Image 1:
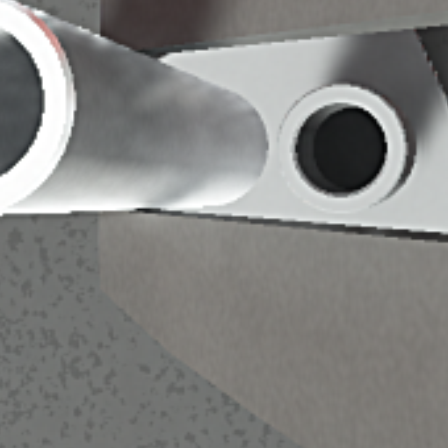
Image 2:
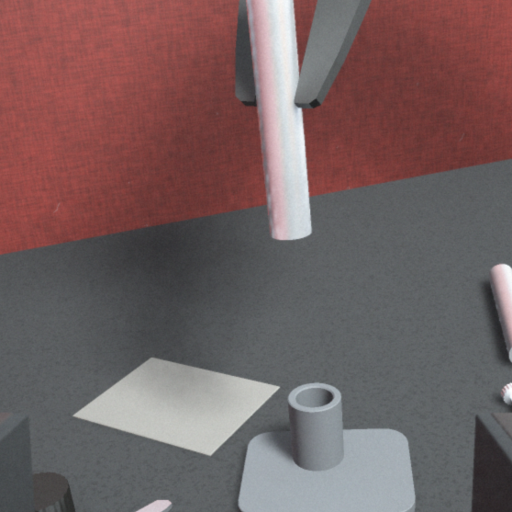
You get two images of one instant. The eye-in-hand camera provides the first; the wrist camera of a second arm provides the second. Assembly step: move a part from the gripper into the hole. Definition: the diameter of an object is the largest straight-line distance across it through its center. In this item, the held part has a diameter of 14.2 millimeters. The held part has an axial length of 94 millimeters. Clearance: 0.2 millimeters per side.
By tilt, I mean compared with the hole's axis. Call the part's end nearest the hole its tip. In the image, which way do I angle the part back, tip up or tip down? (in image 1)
Tip up
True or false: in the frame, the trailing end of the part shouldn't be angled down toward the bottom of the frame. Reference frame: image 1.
False
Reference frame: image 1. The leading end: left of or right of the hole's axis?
left
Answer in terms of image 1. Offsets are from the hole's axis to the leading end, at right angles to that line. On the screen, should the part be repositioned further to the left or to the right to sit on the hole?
It should be repositioned further to the right.
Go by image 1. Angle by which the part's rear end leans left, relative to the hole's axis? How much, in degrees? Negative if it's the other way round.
-1
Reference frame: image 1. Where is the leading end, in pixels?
(209, 146)
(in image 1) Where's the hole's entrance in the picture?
(340, 148)
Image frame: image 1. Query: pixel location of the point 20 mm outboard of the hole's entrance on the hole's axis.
(327, 148)
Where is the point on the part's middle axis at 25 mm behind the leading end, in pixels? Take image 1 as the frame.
(169, 139)
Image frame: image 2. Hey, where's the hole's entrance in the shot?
(314, 396)
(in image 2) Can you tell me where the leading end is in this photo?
(290, 233)
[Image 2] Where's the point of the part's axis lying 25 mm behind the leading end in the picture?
(284, 160)
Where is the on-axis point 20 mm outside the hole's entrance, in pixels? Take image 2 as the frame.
(311, 351)
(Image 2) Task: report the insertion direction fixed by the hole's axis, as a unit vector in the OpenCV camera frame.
[0.07, 0.89, 0.45]
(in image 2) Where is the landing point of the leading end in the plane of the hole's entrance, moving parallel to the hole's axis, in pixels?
(303, 407)
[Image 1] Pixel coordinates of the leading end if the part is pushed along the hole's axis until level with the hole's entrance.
(287, 147)
